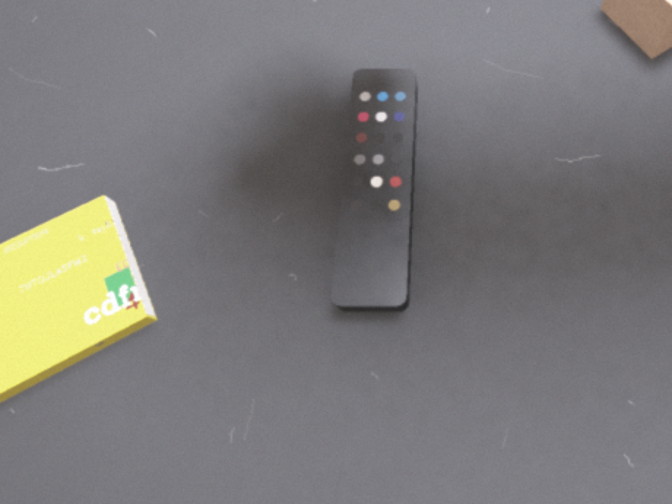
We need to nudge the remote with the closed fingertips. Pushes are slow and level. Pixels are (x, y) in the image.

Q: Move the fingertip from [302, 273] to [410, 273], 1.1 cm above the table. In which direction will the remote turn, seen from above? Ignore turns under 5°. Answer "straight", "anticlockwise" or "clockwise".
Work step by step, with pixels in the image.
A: In the image, it goes mostly right.
The center of mass is at [379, 182].
The push's line passes below the center of mass.
Pushing right, below the center of mass, turns it counterclockwise.
Answer: anticlockwise
